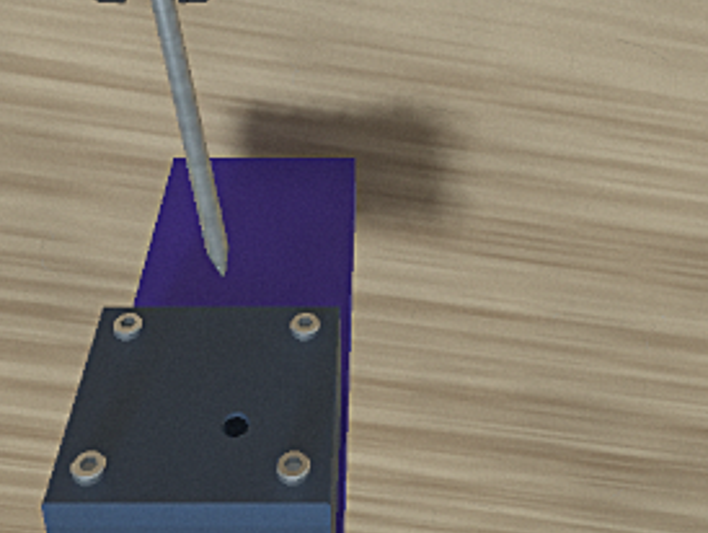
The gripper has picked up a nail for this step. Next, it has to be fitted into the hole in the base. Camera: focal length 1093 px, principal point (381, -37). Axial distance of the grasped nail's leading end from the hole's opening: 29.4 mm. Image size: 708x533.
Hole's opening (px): (235, 424)
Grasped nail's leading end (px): (223, 274)
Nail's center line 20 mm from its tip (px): (197, 156)
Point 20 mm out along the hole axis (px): (226, 325)
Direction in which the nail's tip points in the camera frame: [0.11, 0.89, 0.44]
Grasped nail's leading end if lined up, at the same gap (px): (222, 274)
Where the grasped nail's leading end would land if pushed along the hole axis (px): (236, 424)
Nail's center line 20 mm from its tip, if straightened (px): (213, 156)
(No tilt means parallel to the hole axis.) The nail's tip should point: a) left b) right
a
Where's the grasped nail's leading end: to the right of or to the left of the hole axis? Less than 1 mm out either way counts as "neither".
neither
